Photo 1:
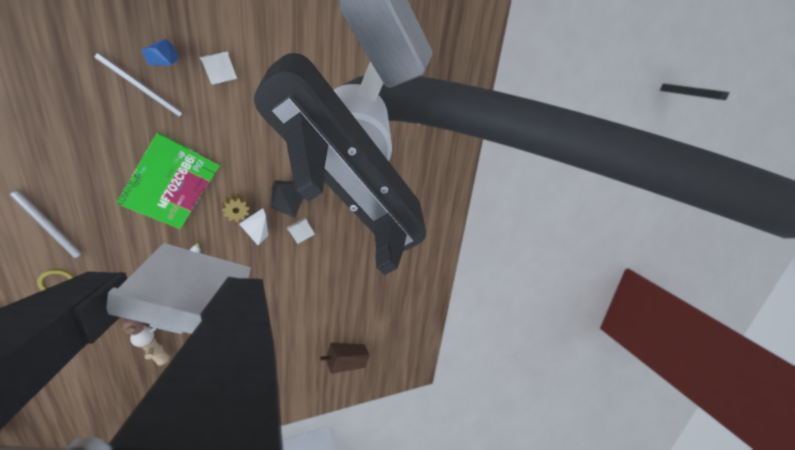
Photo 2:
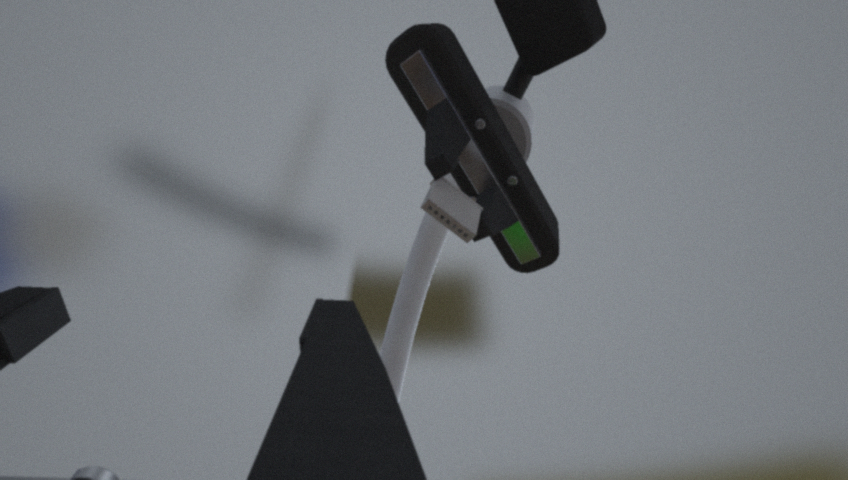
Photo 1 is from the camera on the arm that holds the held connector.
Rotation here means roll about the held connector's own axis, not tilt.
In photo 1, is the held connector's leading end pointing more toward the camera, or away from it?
away
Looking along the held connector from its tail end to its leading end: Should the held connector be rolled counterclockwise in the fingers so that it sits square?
yes
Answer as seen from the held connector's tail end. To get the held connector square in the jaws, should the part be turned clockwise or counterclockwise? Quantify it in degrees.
counterclockwise, 19.1°
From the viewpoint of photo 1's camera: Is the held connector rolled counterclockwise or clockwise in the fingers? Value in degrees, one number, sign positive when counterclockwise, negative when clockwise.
-19.1
